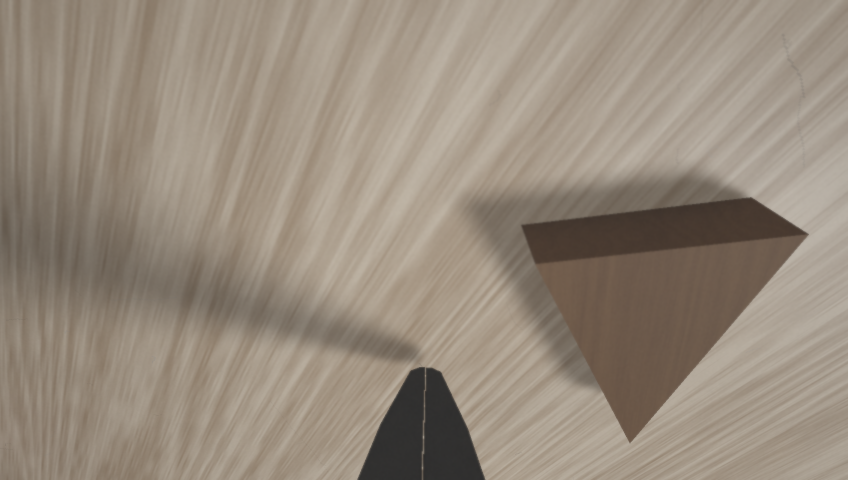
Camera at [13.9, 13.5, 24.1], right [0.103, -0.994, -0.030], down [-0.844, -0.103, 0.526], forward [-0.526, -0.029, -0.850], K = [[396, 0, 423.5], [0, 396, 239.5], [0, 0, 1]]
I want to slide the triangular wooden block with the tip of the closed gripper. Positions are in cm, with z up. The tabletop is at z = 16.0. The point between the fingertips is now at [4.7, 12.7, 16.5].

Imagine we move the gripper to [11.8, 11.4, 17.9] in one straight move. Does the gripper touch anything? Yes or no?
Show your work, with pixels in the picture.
Path of the gripper's tip: [425, 373] to [548, 160]
Height above the table: 0.5 cm to 1.9 cm
Nothing is in the way.
Answer: No

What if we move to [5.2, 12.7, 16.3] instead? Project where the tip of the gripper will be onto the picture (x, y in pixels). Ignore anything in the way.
[427, 356]

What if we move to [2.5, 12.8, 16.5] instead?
[415, 420]
